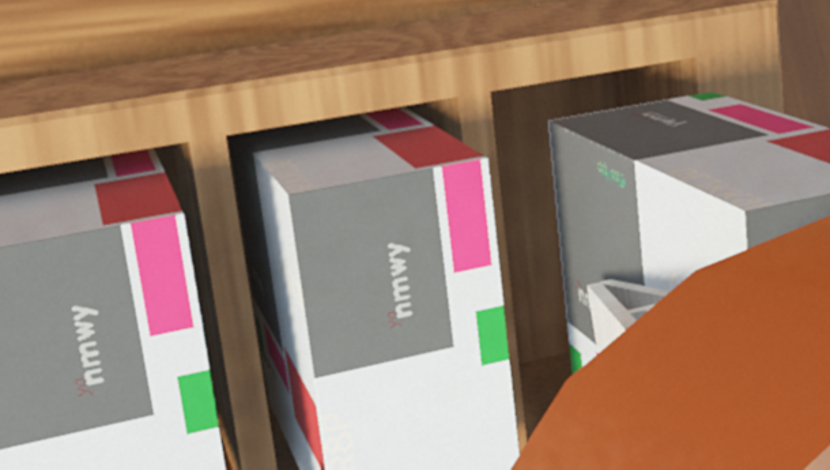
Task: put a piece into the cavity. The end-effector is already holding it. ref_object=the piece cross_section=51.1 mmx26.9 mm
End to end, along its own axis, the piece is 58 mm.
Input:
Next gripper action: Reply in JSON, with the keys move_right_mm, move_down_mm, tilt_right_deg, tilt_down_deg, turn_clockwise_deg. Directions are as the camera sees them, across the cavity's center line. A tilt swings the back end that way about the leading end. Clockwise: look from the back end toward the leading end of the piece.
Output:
{"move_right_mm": -1.6, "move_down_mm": 0.2, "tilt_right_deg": 0, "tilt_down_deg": 0, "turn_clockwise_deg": 0}
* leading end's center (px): (644, 267)
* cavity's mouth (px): (611, 254)
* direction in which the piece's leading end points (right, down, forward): [-0.33, -0.19, 0.92]
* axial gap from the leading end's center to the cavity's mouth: 8.8 mm
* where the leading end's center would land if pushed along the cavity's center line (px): (620, 252)
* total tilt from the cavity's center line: 0°
